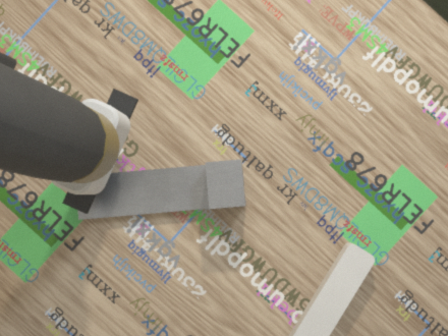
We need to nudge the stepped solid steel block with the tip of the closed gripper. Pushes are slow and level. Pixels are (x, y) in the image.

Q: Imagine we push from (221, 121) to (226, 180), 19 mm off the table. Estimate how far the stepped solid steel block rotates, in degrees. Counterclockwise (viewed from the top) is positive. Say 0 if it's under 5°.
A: -20
